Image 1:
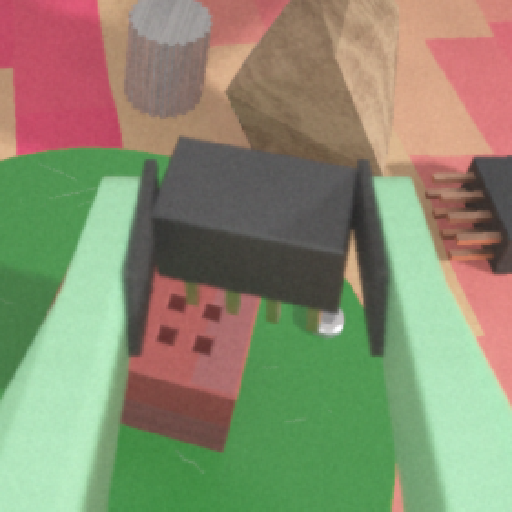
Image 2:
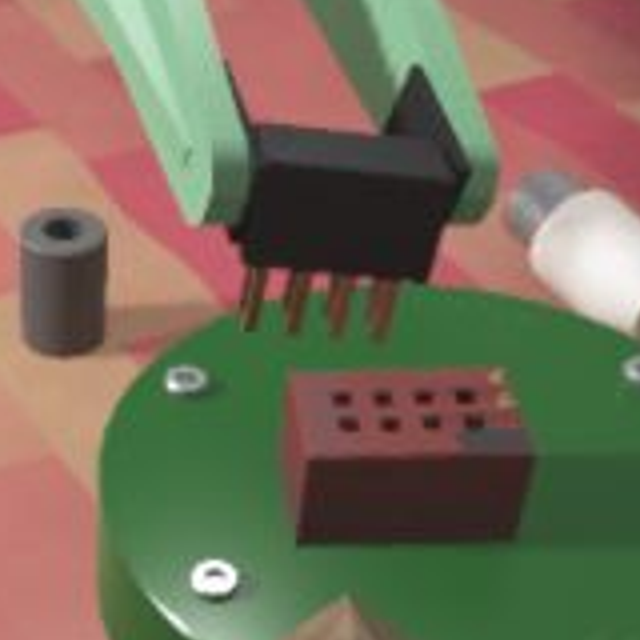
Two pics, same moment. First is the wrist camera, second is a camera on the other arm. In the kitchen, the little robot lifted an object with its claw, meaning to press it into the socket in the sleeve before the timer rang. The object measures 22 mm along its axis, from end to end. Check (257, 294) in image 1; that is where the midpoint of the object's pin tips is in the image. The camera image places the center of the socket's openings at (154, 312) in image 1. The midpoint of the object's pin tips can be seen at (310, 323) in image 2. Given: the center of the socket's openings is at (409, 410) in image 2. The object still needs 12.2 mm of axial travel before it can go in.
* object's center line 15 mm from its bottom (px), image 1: (257, 226)
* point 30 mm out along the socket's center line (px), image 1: (172, 165)
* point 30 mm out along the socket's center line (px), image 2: (448, 194)
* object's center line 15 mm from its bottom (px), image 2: (338, 207)
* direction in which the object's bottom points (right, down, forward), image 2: [-0.11, 0.80, 0.59]
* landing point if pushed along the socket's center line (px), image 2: (300, 405)
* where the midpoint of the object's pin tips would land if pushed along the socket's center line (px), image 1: (245, 347)

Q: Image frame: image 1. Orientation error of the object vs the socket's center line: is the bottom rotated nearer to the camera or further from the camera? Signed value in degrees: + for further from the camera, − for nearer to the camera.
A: 5

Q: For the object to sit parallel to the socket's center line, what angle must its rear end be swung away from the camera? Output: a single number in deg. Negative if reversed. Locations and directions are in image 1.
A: 5

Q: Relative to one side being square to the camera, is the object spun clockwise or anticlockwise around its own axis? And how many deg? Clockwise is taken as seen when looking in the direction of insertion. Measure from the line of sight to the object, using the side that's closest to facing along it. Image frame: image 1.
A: 14° clockwise

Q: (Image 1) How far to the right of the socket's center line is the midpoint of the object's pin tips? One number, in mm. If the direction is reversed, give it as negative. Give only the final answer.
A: 13

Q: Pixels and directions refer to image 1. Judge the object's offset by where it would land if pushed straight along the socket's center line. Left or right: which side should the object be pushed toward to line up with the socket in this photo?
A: left

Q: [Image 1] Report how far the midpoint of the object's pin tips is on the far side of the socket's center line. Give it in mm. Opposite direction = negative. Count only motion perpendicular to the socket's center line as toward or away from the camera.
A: -3

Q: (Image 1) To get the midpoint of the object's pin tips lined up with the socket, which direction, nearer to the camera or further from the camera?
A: further

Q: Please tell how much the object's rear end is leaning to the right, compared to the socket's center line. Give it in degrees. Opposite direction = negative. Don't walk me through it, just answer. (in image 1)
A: -8

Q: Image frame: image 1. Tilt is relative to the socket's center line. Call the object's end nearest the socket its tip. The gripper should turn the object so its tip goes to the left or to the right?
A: So the tip goes to the left.

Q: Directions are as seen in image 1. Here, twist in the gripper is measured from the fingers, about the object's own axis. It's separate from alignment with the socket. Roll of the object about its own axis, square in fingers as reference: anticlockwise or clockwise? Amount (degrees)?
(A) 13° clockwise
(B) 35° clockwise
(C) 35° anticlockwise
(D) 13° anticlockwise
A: A
